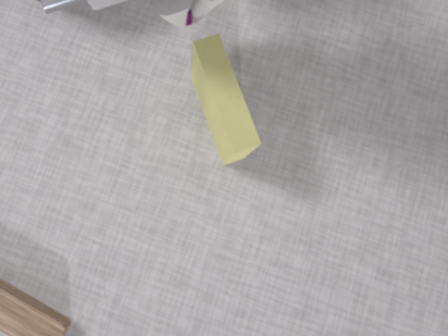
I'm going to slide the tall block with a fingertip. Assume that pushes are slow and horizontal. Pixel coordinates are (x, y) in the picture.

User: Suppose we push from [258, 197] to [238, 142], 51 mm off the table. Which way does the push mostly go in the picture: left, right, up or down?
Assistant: up

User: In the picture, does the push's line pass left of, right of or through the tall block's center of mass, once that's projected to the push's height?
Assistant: Through it

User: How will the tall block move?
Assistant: It slides along with almost no turn.
